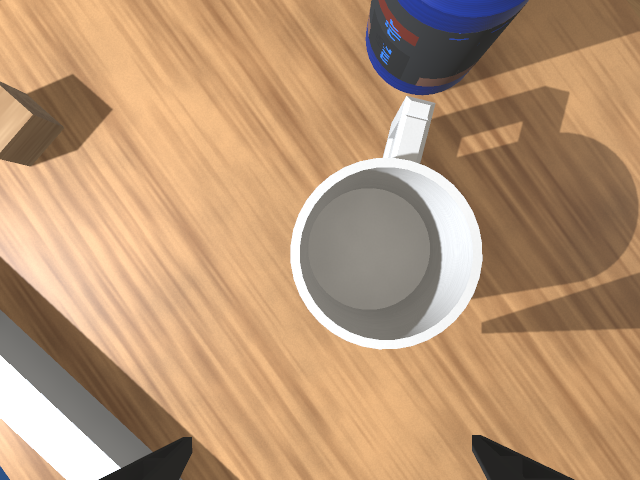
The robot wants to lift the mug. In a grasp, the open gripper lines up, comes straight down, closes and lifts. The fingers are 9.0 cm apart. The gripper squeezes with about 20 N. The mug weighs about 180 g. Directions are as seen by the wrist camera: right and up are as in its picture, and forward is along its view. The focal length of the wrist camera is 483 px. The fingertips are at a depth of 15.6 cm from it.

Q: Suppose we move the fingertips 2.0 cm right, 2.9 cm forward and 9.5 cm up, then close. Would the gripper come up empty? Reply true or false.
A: true
